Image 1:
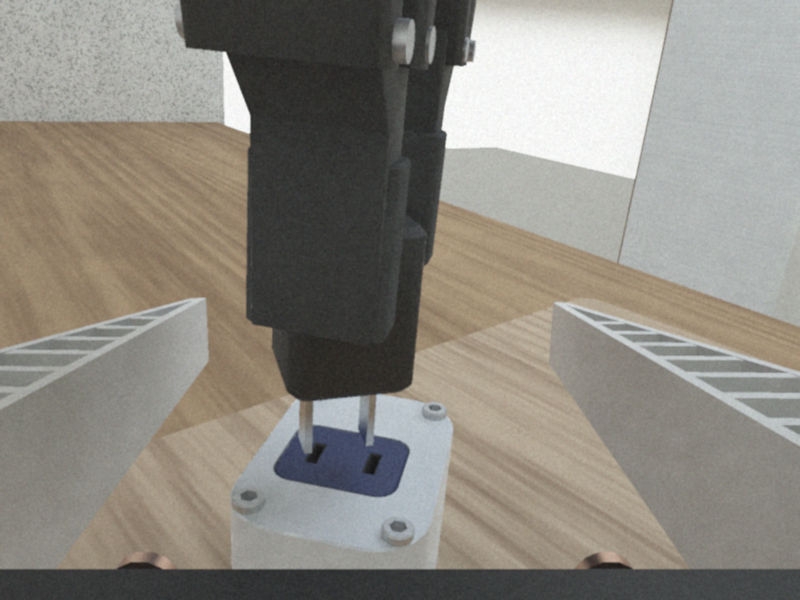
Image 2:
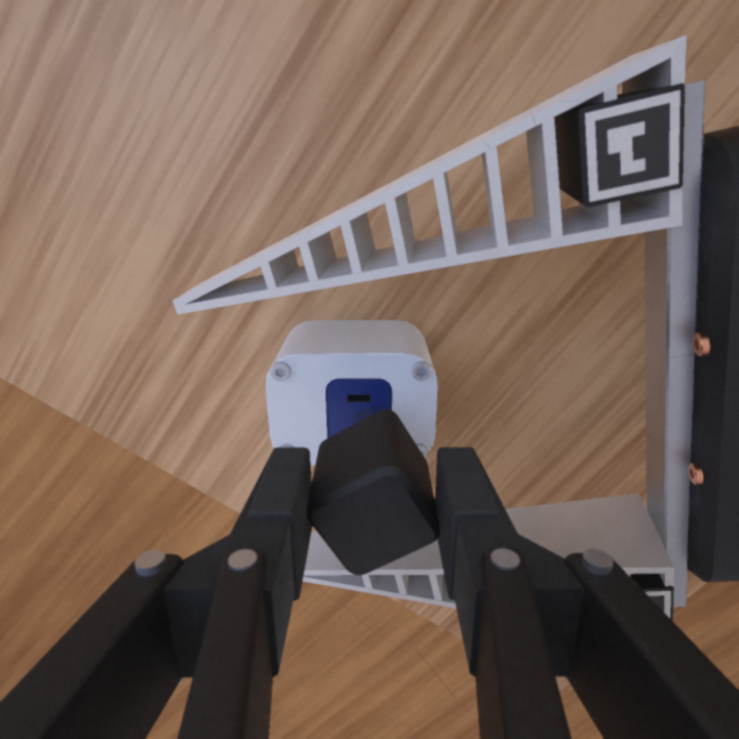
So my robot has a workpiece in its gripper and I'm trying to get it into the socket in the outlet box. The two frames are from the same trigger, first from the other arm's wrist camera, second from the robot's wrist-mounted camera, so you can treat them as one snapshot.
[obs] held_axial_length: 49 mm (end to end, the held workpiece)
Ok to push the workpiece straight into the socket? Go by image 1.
No. Roll the workpiece 30.4° clockwise, as seen from its tail end. Shift the workpiece 1.9 mm right and 4.3 mm away from the camera. Then slide it straight in.
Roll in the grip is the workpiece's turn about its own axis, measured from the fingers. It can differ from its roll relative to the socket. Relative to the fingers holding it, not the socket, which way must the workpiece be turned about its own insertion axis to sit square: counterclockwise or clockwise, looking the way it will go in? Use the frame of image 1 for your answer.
Clockwise
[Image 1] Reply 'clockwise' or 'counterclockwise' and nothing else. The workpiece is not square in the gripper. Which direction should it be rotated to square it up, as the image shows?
clockwise
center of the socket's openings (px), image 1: [343, 458]
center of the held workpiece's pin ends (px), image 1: [335, 442]
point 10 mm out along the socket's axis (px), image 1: [346, 418]
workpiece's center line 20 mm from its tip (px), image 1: [339, 355]
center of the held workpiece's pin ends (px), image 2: [373, 427]
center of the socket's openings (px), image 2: [359, 416]
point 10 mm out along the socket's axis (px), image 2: [358, 430]
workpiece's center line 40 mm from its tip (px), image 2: [373, 504]
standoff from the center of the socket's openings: 6.9 mm
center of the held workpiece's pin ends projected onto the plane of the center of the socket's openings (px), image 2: [373, 418]
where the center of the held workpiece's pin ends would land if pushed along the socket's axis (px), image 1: [334, 470]
